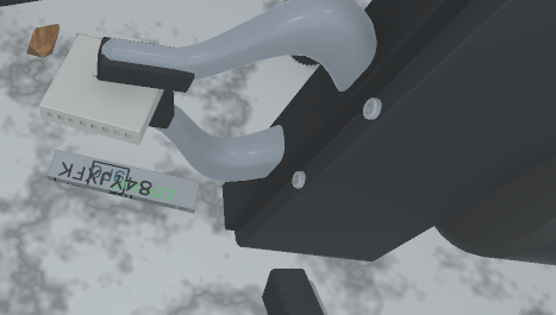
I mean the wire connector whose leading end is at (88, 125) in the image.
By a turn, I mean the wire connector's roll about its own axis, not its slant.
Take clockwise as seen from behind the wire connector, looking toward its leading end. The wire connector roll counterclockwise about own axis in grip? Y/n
no

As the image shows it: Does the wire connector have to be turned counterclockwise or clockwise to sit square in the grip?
clockwise

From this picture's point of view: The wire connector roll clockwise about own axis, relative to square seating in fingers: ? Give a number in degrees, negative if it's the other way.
-14
